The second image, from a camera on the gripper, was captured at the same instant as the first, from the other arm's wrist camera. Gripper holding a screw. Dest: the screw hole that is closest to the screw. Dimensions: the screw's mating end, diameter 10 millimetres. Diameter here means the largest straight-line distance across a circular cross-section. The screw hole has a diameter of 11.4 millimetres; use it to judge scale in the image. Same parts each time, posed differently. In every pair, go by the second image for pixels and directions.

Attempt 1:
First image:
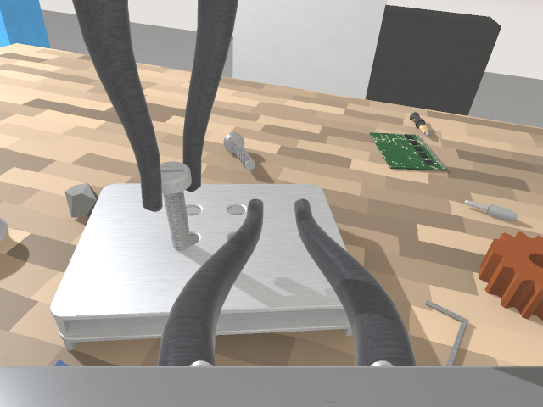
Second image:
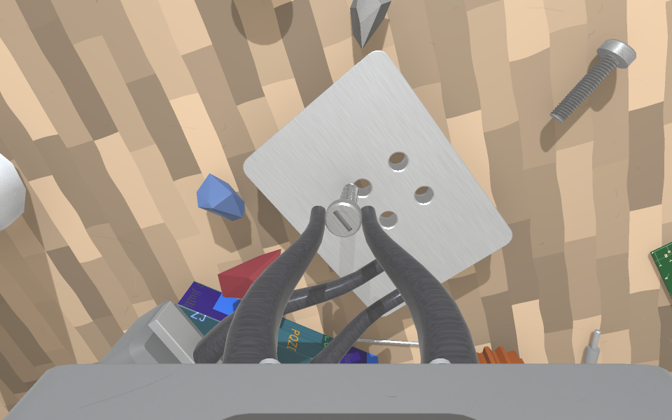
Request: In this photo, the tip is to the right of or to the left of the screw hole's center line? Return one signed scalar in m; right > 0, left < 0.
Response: -0.0072
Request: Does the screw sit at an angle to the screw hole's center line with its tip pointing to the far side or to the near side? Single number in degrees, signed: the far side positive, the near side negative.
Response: 1
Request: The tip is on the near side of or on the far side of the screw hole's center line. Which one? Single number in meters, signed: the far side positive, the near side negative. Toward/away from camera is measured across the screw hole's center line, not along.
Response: 0.0013
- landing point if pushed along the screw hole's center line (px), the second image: [350, 190]
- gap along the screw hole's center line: 0.0007 m

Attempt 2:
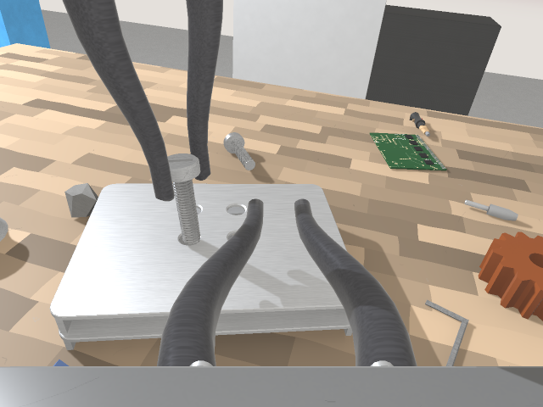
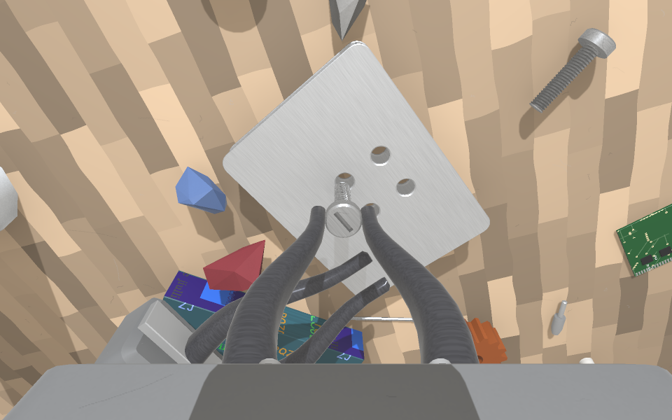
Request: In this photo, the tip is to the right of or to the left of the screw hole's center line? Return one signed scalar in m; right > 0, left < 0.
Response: -0.0020
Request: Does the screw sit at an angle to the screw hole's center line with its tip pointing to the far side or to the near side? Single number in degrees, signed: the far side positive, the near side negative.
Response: 6
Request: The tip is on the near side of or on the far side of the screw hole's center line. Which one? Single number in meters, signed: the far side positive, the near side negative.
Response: 0.0035
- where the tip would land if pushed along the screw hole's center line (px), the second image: [342, 187]
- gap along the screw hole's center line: 0.0022 m

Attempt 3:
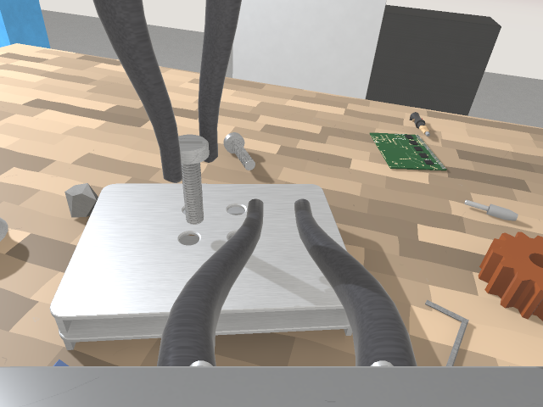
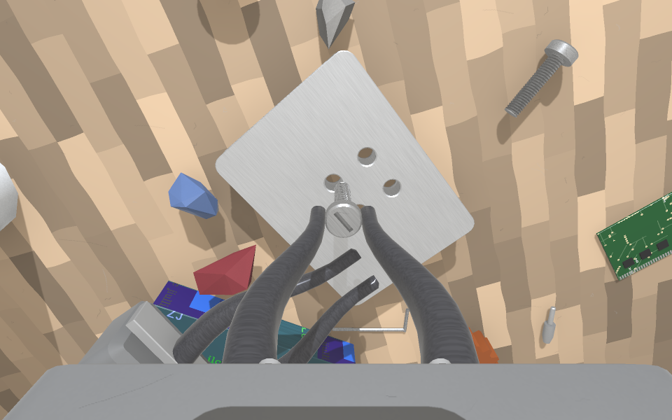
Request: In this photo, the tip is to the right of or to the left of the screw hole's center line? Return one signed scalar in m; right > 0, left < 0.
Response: 0.0051
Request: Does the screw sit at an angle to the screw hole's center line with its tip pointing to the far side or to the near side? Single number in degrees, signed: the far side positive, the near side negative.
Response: 0
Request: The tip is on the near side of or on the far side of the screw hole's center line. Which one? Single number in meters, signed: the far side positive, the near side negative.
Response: 0.0007
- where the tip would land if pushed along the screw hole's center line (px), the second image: [341, 183]
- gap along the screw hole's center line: 0.0101 m
